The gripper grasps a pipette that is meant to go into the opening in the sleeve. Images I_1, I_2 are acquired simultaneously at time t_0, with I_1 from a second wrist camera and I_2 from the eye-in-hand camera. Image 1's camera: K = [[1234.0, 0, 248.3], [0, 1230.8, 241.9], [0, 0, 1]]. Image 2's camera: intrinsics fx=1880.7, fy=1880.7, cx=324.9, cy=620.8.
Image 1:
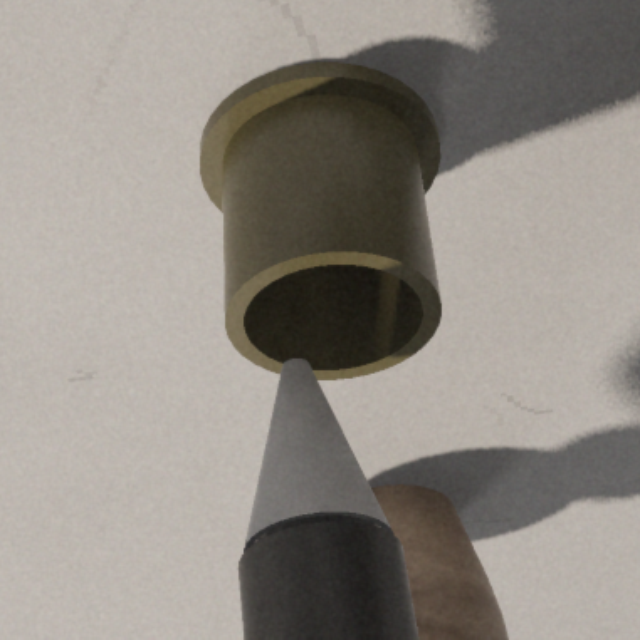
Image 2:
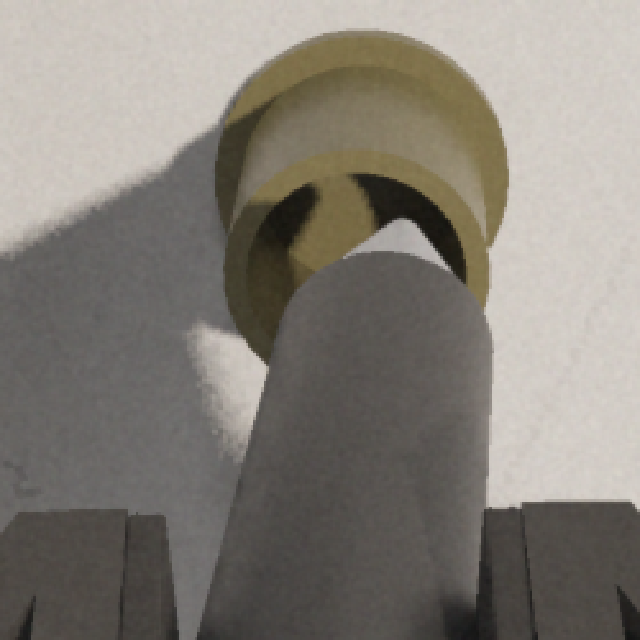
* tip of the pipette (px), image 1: [295, 366]
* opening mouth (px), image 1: [333, 320]
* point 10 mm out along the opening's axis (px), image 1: [342, 428]
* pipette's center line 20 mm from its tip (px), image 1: [325, 600]
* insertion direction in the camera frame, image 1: [-0.03, -0.77, 0.64]
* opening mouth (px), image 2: [356, 279]
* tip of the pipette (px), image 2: [402, 235]
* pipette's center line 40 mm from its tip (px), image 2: [350, 574]
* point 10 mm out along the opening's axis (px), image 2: [352, 345]
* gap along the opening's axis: 1.8 mm
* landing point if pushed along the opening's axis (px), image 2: [402, 224]
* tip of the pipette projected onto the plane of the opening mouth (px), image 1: [294, 347]

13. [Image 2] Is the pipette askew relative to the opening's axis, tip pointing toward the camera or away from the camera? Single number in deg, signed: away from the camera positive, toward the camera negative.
0

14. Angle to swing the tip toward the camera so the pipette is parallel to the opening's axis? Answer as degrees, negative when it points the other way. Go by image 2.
0

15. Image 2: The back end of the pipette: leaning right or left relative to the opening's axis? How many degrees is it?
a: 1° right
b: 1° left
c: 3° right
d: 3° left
d

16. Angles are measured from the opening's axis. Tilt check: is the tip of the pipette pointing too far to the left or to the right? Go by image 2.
right

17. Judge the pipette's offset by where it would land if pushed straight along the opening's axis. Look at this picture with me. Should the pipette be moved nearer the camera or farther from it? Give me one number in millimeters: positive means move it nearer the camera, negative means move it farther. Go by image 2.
-3.8 mm

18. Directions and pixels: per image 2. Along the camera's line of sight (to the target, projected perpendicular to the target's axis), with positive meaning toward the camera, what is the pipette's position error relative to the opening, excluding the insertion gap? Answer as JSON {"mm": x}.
{"mm": 3.8}

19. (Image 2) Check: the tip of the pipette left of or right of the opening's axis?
right
